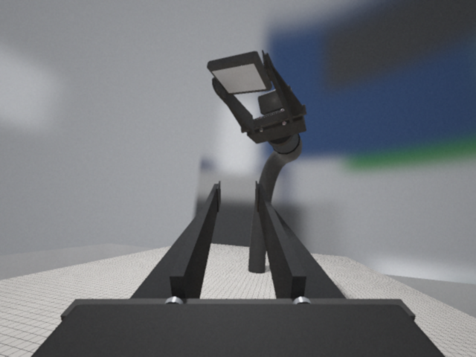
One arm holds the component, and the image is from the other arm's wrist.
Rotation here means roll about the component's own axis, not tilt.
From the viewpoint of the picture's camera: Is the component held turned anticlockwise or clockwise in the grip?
Clockwise
